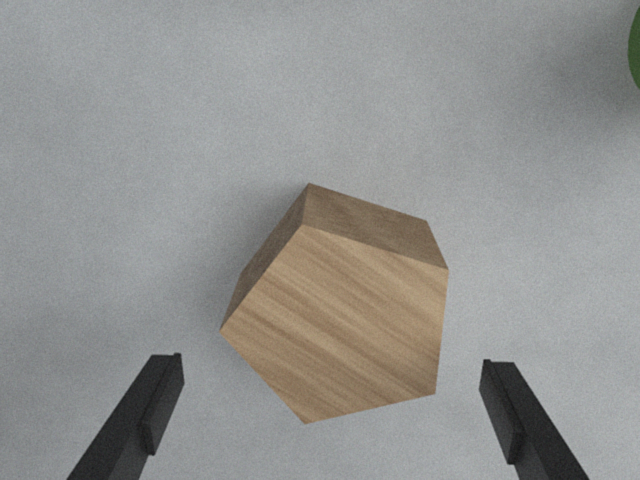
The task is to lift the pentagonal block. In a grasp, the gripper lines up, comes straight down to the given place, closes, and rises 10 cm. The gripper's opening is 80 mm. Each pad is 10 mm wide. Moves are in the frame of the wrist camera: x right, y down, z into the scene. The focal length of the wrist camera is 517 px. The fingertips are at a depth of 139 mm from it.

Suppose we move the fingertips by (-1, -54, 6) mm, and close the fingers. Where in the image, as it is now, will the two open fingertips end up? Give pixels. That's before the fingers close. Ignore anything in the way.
(184, 172) and (469, 175)

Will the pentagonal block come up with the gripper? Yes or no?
No

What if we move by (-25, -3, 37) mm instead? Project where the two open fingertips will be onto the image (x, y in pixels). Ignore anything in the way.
(140, 331) and (373, 335)

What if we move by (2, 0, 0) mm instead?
(192, 367) and (489, 373)

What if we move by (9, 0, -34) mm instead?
(183, 408) and (576, 417)

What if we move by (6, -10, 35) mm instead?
(229, 313) and (467, 318)

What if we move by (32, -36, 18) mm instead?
(304, 235) and (569, 239)
